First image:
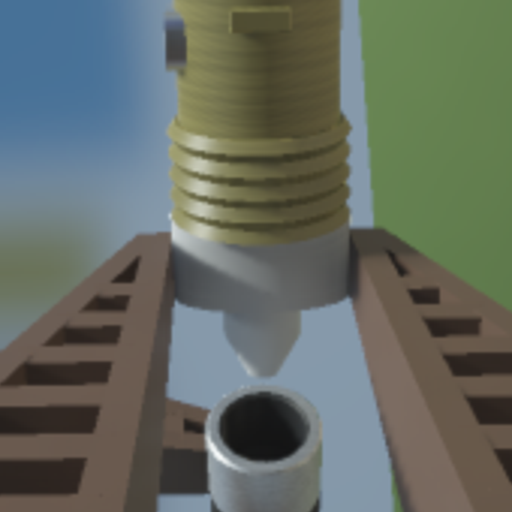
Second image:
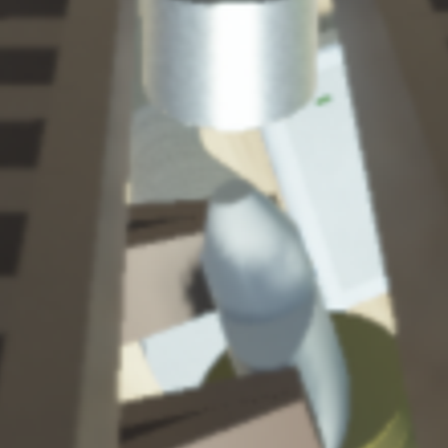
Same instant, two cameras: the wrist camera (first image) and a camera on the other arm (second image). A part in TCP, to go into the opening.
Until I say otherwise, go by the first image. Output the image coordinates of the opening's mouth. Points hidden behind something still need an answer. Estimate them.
(264, 426)

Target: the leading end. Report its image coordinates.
(262, 370)

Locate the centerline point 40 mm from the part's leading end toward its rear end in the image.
(258, 82)

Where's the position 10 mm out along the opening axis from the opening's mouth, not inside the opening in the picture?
(263, 376)

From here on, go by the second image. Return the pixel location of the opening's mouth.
(229, 87)

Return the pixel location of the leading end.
(232, 192)

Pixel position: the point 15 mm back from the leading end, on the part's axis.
(275, 320)

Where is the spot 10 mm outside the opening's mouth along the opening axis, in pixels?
(231, 181)

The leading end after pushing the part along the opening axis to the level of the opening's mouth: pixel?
(231, 87)

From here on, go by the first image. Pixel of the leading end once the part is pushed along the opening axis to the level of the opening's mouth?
(263, 425)

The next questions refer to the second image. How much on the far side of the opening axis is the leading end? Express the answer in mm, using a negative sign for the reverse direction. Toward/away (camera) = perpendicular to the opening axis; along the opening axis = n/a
0.0

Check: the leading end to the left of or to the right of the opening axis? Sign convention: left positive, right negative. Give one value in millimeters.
-0.1

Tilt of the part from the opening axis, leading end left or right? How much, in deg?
Left, 16 degrees

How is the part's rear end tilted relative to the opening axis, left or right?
Right

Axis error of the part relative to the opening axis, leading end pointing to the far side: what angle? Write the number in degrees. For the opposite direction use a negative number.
-1
